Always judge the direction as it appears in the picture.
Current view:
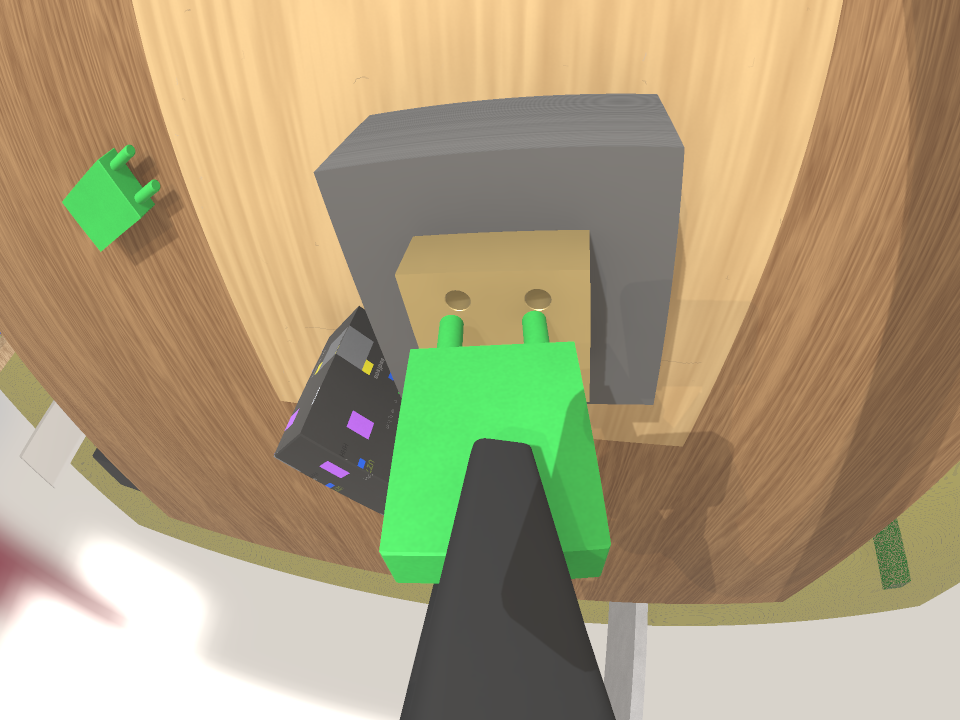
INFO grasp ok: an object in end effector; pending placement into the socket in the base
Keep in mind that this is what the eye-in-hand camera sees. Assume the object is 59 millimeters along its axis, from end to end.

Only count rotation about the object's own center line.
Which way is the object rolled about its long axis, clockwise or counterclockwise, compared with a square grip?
counterclockwise
